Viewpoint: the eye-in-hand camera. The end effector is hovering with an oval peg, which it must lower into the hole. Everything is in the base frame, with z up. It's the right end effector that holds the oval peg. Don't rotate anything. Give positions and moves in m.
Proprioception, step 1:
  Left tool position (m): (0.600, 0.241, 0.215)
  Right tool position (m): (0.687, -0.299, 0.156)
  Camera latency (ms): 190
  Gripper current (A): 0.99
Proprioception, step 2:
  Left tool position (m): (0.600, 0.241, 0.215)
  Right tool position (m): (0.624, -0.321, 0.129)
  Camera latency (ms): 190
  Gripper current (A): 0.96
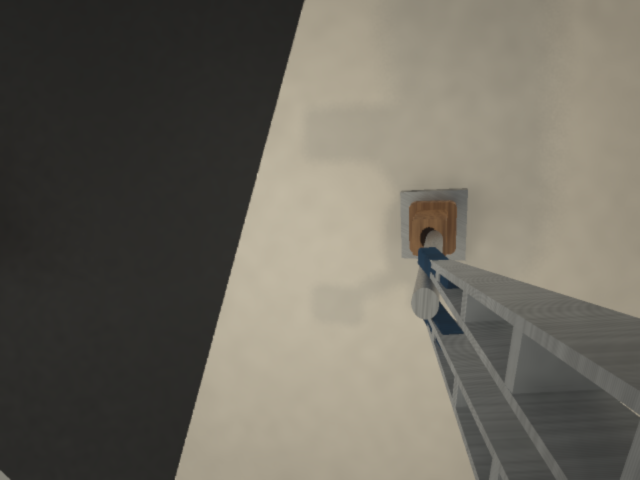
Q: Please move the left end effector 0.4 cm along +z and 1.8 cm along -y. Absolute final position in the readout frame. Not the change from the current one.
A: (0.600, 0.223, 0.219)
